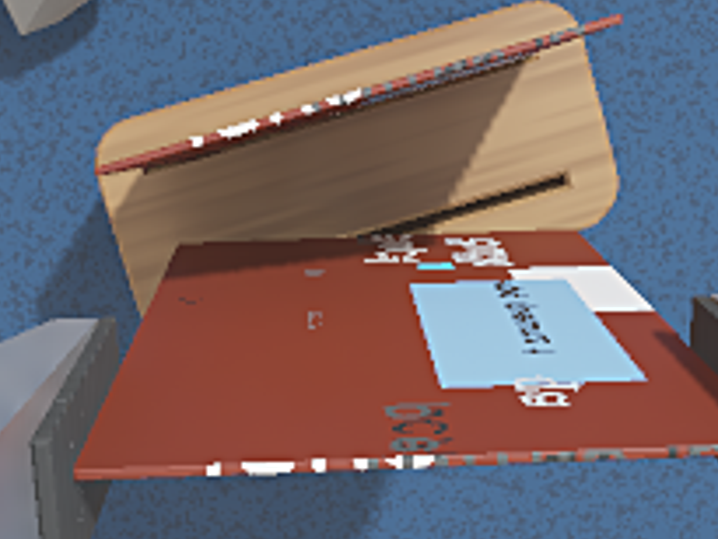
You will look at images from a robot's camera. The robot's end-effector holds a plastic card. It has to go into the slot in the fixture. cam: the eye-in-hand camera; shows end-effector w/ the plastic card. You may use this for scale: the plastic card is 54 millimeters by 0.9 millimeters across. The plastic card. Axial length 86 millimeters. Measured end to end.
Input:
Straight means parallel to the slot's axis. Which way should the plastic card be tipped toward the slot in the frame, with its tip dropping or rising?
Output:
dropping

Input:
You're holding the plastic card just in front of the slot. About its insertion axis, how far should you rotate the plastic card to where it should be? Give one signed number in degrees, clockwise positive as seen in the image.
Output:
-14°

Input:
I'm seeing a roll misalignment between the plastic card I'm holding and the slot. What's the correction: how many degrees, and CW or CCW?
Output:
14° CCW

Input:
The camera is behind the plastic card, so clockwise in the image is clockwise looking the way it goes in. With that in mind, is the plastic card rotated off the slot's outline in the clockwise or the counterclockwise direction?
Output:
It's rotated off in the clockwise direction.
